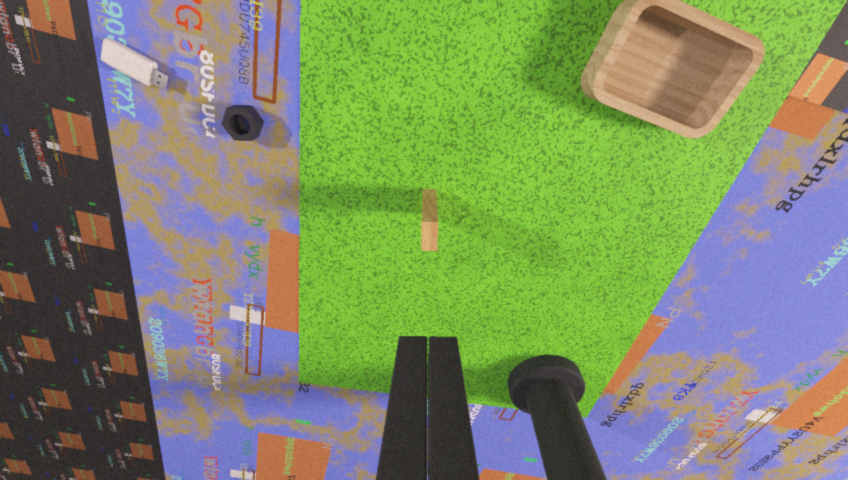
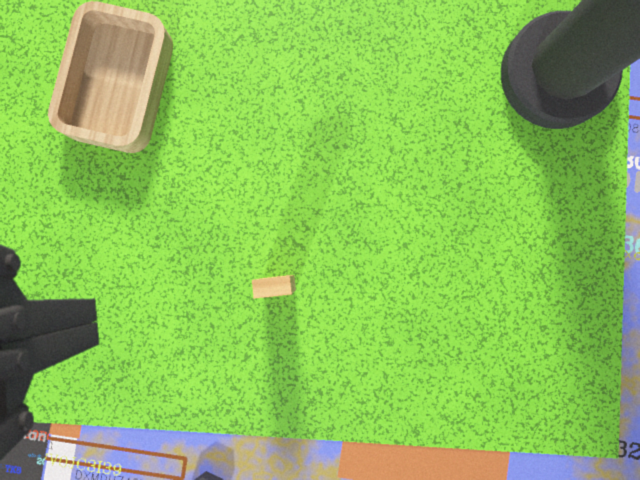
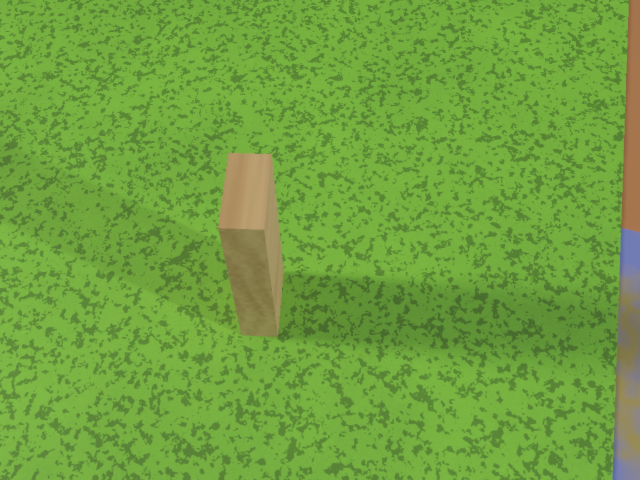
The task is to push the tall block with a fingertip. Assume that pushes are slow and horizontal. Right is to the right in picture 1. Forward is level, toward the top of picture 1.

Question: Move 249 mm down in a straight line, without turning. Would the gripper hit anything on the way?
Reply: Yes.
